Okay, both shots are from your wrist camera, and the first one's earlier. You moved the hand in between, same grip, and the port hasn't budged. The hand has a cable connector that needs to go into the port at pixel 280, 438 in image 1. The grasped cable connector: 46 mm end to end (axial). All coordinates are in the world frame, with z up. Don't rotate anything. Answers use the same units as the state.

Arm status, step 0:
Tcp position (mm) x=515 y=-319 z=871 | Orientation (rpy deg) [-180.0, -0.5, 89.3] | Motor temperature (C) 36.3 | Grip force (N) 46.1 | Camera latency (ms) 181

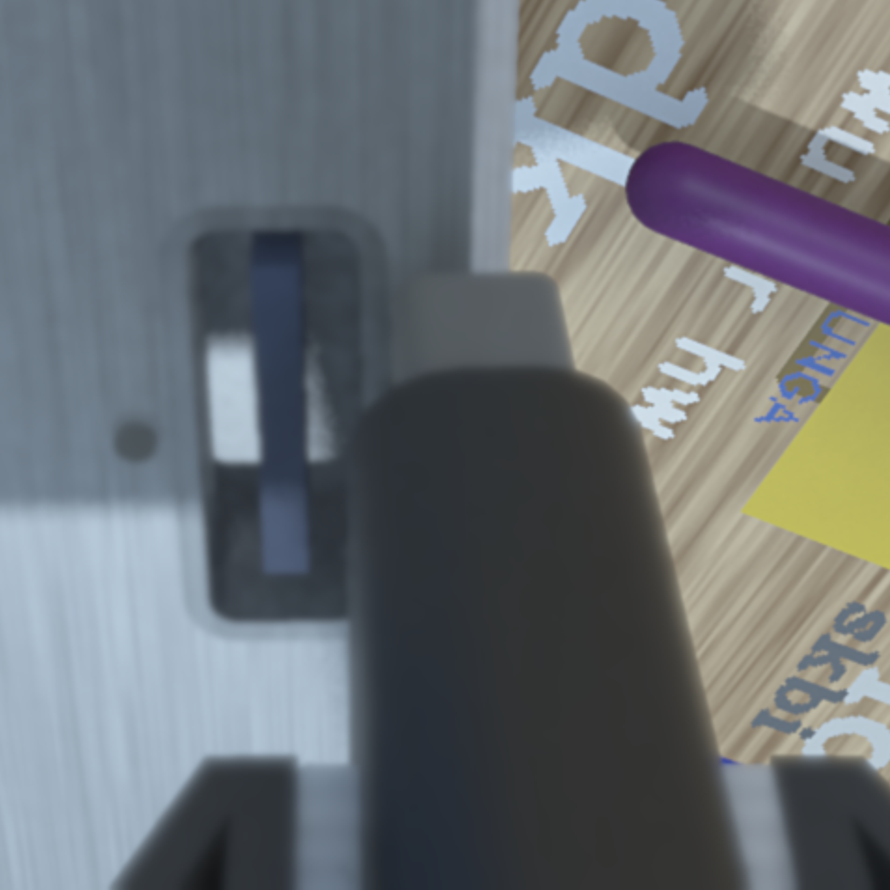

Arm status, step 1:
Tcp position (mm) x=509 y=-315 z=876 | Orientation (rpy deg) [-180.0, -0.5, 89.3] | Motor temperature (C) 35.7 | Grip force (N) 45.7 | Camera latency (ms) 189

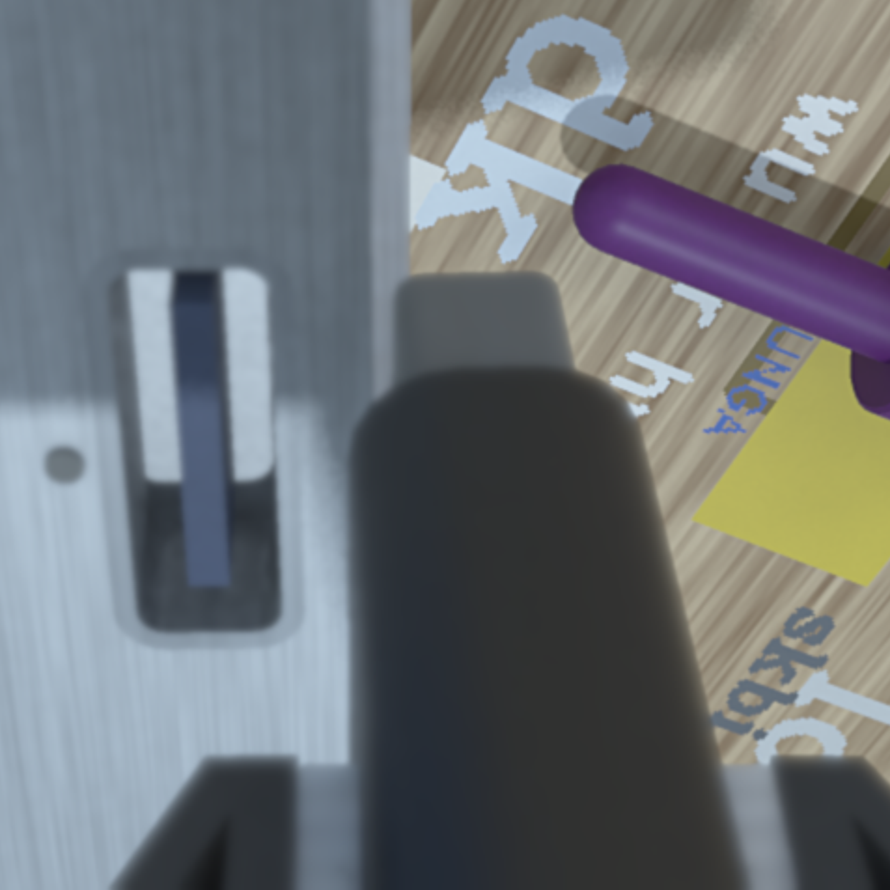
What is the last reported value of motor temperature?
35.7 C
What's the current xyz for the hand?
x=509 y=-315 z=876
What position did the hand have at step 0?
x=515 y=-319 z=871
